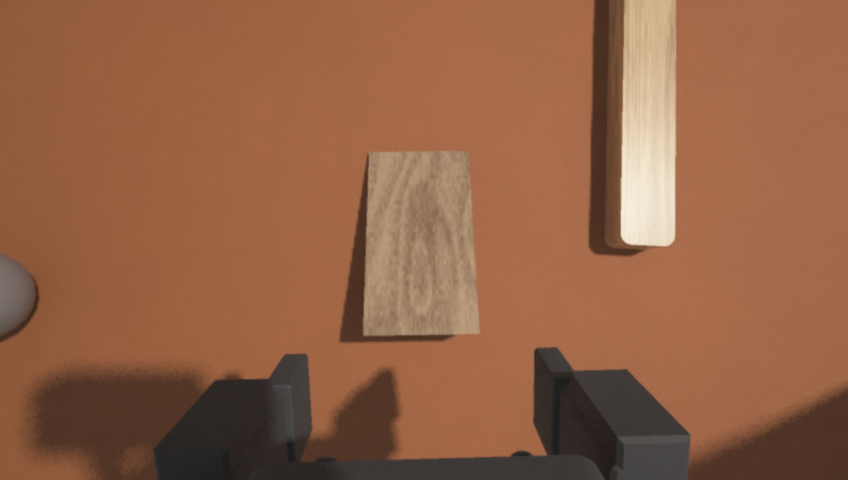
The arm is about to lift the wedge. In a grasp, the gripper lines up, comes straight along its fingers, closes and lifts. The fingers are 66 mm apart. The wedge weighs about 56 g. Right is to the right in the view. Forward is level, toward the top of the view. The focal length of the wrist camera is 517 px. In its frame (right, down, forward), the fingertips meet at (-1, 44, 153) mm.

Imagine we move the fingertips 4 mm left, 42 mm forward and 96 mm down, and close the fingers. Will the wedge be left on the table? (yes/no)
no

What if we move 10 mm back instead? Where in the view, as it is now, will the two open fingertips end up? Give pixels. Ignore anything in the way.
(309, 428) and (534, 422)

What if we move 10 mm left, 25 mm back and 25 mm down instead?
(295, 452) and (489, 447)
